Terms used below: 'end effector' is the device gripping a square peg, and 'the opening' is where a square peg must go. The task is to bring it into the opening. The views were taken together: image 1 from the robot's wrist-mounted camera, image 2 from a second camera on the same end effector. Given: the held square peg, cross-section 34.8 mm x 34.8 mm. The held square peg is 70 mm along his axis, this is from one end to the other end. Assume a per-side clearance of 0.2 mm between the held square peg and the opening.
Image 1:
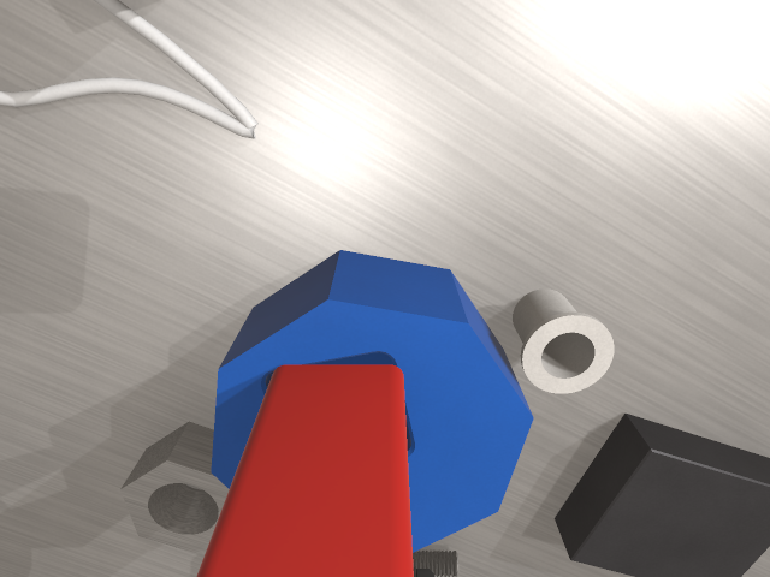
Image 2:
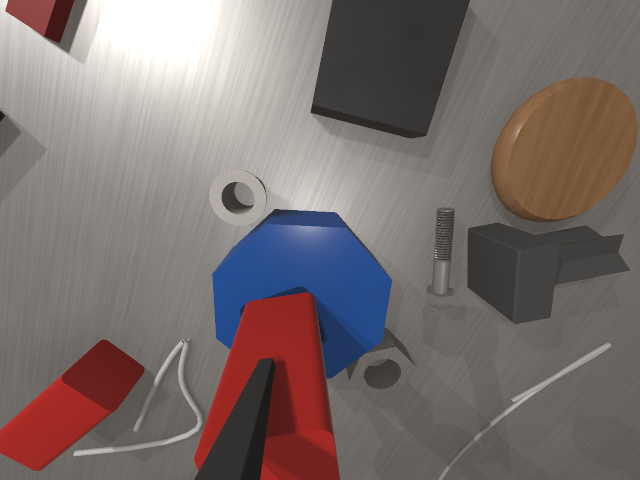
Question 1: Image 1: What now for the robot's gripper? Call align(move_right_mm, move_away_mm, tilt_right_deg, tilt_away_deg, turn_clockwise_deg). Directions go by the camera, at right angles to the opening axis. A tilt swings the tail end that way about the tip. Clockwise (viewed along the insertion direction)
align(0.0, 0.0, 0, -1, -11)

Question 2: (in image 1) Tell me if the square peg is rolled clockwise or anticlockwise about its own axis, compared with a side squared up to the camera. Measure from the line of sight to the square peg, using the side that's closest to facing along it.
anticlockwise
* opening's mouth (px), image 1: x=340, y=416
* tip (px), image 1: x=340, y=417
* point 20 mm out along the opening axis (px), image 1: x=333, y=470
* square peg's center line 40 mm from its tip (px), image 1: x=322, y=548
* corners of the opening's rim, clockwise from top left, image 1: x=260, y=375, x=390, y=351, x=414, y=454, x=296, y=474
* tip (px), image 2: x=284, y=326
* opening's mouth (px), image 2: x=284, y=325
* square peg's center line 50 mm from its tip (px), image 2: x=278, y=416
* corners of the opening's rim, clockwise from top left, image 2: x=238, y=308, x=305, y=286, x=327, y=341, x=265, y=361
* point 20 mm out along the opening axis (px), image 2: x=282, y=352
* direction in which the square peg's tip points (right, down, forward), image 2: [-0.07, -0.32, 0.94]
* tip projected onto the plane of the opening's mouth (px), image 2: x=284, y=325
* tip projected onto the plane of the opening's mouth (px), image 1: x=340, y=416
